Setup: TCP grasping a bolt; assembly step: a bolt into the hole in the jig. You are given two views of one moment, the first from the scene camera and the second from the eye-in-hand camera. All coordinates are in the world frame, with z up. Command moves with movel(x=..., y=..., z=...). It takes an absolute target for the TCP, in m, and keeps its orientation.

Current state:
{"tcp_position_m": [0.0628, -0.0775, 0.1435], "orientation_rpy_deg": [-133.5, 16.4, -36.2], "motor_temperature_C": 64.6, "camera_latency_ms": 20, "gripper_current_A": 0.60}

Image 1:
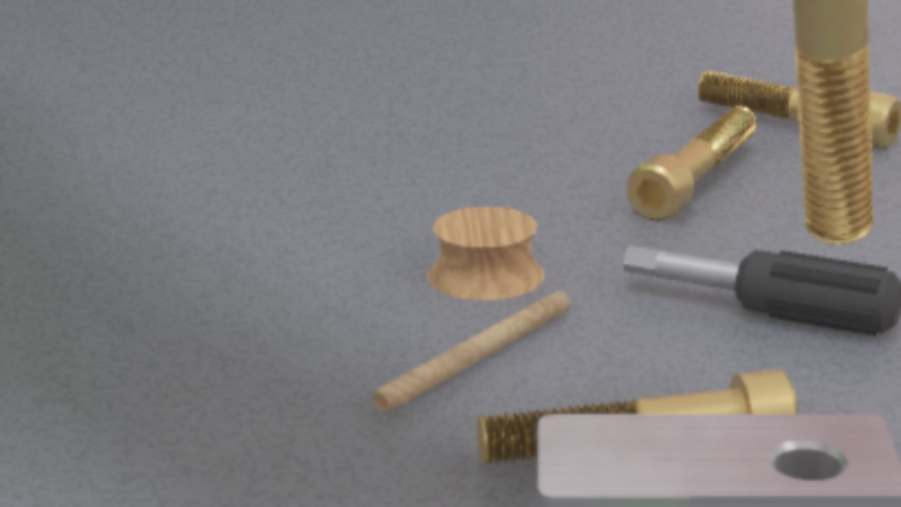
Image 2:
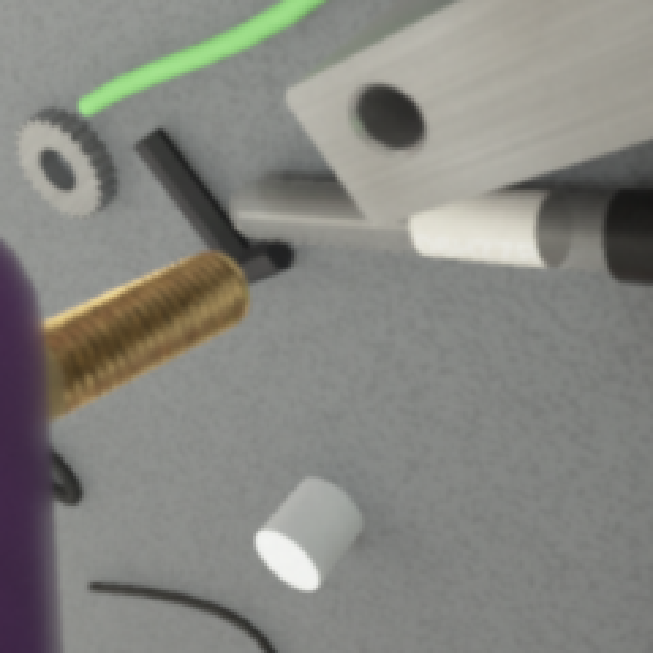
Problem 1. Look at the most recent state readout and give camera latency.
20 ms
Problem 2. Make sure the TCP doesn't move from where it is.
movel(x=0.0628, y=-0.0775, z=0.1435)
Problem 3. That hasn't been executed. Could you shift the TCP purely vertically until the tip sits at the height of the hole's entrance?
movel(x=0.0628, y=-0.0775, z=0.0975)
